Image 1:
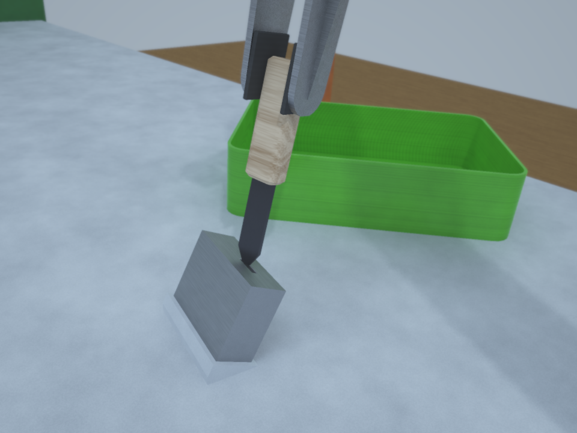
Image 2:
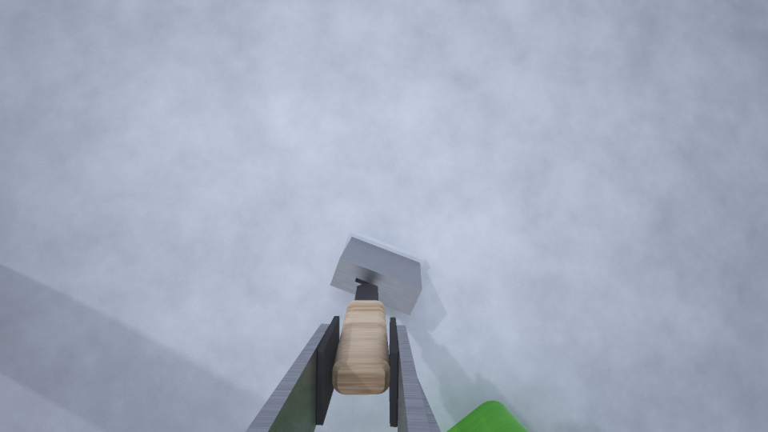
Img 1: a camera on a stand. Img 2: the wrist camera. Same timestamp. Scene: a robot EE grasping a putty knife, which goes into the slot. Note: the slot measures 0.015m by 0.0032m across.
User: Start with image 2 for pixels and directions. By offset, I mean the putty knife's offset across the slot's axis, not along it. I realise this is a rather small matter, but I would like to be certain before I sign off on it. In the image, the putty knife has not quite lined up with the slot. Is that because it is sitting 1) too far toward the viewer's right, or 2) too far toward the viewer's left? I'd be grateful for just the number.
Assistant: 1
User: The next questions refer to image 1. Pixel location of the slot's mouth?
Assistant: [248, 265]
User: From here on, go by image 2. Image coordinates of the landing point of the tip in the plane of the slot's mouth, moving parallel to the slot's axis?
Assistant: [367, 283]
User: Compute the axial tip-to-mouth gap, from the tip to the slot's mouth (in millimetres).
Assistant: 0.5 mm
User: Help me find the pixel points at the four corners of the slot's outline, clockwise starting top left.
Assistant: [356, 278], [376, 285], [374, 289], [354, 282]
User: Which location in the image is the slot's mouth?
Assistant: [365, 283]
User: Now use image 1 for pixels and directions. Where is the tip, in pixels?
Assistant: [246, 263]
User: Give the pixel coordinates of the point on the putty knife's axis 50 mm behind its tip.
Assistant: [265, 175]
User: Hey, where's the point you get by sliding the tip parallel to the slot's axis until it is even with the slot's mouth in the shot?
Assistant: [245, 264]
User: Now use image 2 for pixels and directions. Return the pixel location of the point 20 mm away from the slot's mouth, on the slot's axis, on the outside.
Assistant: [361, 299]
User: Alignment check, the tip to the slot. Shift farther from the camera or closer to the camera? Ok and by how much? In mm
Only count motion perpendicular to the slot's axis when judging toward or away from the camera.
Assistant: farther, 0.6 mm
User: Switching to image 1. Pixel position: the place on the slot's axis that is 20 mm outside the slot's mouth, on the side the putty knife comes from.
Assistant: [263, 233]
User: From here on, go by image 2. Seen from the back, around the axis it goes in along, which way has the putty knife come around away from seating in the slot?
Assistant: Counterclockwise
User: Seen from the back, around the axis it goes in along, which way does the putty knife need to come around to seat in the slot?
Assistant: Clockwise
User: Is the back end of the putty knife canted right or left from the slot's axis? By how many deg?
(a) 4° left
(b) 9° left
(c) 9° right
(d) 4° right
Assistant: d
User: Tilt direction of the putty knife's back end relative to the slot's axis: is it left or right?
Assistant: right
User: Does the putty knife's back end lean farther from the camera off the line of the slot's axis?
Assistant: no
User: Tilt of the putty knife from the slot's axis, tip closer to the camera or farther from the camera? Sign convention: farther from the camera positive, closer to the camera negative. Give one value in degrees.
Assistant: 13
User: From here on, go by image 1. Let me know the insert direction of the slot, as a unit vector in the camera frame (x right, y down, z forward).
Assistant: [-0.42, 0.88, 0.22]
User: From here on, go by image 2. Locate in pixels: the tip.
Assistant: [367, 284]
